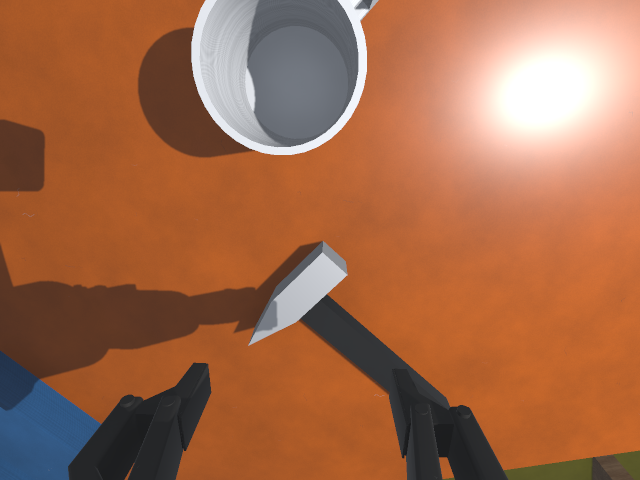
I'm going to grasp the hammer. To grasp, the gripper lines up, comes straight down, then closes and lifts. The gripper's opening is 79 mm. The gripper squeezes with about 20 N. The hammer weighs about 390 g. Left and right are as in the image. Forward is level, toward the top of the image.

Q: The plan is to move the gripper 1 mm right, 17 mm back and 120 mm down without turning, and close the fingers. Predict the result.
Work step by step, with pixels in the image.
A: Open fingertips: (264, 286) and (364, 289)
Their height above the table: 3 mm
Way in: clear.
The fingers overlap it by 22 mm from their tips.
Width at the pads: 43 mm
Once gripped, the pads press on it about 30° from head-on.
Weight: about 390 g
Center of mass: (308, 298), 5 mm horizontally from the middle of where it's gripped
The pads can hold that.
Answer: It's held firmly, and lifts cleanly.

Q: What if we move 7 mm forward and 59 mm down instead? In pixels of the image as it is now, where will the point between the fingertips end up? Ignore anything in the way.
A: (307, 300)

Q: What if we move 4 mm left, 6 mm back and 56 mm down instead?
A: (301, 321)
